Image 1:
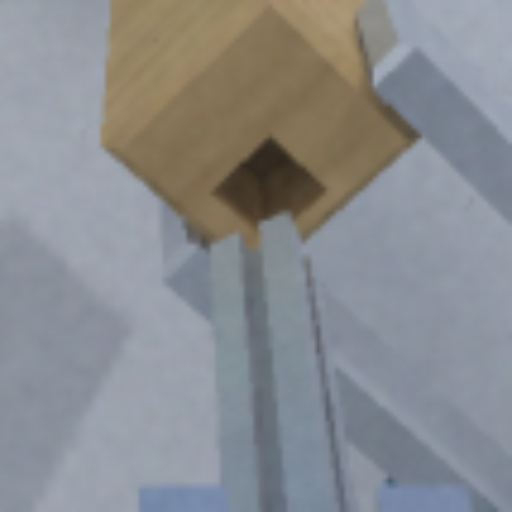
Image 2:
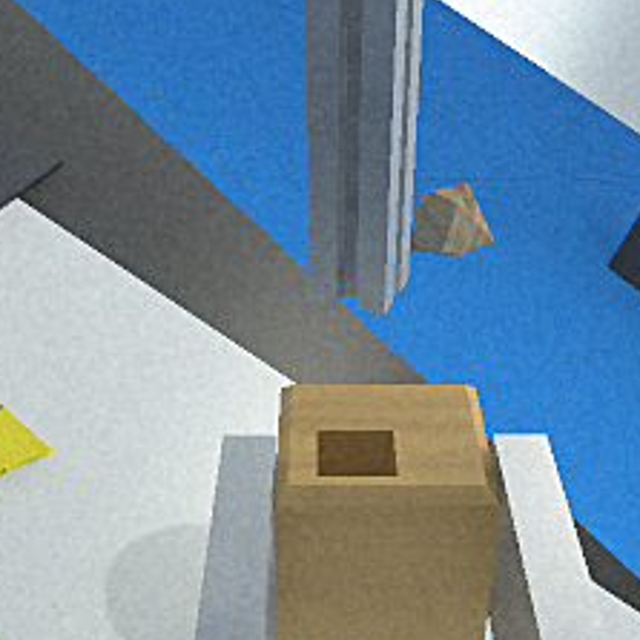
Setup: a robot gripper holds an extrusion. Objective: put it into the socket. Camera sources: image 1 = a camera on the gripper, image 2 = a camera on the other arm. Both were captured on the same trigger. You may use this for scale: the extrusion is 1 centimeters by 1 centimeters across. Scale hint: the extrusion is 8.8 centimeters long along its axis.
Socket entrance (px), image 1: (269, 191)
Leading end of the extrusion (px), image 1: (265, 262)
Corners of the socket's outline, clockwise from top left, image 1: (209, 192), (270, 135), (328, 190), (268, 245)
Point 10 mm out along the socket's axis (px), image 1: (273, 224)
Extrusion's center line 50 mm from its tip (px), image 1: (289, 499)
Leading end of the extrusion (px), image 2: (359, 290)
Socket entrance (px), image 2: (356, 452)
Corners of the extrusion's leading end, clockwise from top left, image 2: (336, 268), (408, 280), (384, 313), (309, 300)
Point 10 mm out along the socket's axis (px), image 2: (357, 391)
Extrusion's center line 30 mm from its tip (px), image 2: (365, 46)
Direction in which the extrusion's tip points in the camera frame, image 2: [0.00, 0.82, 0.57]
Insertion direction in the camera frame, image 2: [0.00, 0.81, 0.58]
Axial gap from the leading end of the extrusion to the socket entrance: 23.9 mm
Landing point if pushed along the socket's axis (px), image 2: (356, 442)
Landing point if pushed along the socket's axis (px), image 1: (256, 179)
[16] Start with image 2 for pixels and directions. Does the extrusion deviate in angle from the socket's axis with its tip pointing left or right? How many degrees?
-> 0°
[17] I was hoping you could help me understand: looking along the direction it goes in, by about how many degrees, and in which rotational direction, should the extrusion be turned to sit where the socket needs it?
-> 21° counterclockwise
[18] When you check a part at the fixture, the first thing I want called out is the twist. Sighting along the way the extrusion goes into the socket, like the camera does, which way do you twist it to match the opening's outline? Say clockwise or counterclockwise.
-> counterclockwise
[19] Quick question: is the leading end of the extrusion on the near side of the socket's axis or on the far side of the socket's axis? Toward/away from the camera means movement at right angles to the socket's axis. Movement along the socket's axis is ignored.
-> Far side
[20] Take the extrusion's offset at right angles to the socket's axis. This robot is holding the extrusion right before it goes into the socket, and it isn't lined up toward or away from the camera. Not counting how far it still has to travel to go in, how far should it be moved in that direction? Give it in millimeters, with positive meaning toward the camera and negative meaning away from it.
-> +2.4 mm
